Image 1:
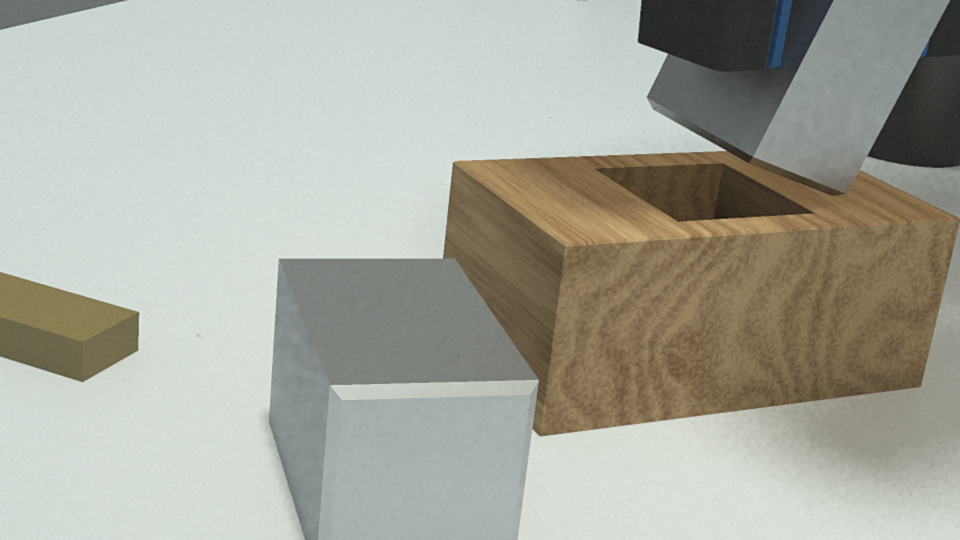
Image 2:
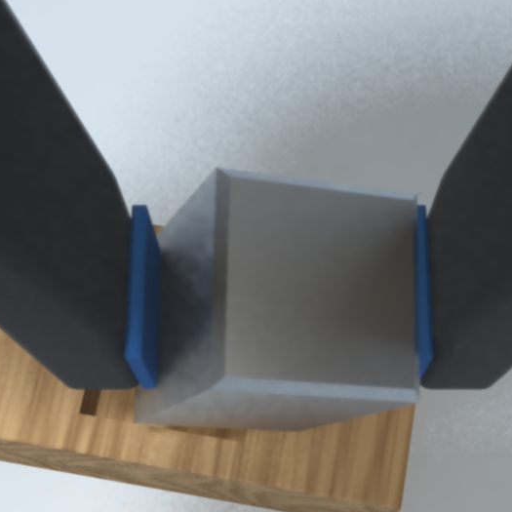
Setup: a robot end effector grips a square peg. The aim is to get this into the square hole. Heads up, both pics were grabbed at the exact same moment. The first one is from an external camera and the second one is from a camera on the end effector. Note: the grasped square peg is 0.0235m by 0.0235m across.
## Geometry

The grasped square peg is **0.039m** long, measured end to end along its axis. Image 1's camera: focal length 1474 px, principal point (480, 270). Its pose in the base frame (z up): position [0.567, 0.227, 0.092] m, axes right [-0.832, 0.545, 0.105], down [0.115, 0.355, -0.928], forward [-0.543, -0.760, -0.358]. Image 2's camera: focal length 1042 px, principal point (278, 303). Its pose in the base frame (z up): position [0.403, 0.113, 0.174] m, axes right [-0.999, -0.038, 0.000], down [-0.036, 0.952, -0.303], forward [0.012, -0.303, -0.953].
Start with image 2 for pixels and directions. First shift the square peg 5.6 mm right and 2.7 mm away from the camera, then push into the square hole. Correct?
Not yet. That move goes the wrong way. Tilt the square peg's back end 17 deg left and 11 deg away from the camera, pivoting on its lower end. Roll it 10 deg clockwise, as seen from its back end. Shift the square peg 5.6 mm left and 2.7 mm away from the camera. Then guide it straight in.
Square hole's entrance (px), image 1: (702, 190)
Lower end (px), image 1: (742, 152)
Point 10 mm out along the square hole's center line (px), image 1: (712, 126)
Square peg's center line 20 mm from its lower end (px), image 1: (805, 30)
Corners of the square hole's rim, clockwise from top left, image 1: (593, 168), (723, 163), (815, 213), (677, 221)
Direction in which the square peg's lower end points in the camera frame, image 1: [-0.42, 0.88, 0.21]
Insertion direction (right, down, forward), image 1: [-0.11, 0.93, 0.36]
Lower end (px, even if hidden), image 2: (218, 344)
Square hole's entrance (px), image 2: (178, 347)
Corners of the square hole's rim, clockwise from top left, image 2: (116, 258), (273, 284), (244, 442), (78, 413)
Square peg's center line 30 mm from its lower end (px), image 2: (293, 301)
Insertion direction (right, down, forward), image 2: [0.00, 0.30, 0.95]
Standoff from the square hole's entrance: 5.7 mm
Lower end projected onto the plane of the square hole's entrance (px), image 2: (220, 354)
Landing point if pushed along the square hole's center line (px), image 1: (736, 188)
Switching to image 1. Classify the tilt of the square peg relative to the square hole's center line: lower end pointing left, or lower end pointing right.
Left
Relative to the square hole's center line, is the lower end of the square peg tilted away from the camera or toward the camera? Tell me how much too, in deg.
Toward, 11 deg
